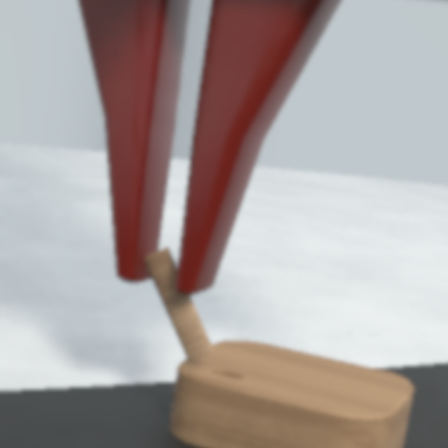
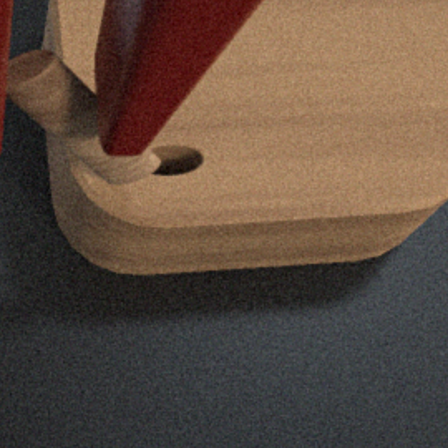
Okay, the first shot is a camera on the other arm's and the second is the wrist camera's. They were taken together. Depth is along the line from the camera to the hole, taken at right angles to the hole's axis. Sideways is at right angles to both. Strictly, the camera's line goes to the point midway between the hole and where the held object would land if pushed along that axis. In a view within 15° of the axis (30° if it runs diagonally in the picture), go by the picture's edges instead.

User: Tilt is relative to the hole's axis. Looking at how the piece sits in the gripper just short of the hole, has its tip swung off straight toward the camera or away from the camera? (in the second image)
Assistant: Its tip has swung 17° away from the camera.
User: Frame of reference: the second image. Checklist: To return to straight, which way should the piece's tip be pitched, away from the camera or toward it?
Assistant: The tip should be pitched 17° toward the camera.
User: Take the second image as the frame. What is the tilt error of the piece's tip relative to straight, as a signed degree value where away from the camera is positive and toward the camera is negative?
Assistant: +17°
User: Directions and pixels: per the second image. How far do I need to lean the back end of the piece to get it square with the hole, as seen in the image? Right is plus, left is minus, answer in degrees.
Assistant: 31°
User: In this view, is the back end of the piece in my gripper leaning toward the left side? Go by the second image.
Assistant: Yes
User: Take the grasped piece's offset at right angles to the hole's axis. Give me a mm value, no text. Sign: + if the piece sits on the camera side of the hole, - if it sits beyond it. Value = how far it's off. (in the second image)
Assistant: 5
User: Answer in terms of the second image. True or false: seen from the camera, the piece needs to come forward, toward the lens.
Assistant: False
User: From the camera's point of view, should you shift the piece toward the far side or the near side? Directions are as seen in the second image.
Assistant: The far side
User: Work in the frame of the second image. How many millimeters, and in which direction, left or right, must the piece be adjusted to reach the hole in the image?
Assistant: 4 mm, right
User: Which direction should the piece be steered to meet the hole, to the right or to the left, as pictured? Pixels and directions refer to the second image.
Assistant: It should be steered to the right.
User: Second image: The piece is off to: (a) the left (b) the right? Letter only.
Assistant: a
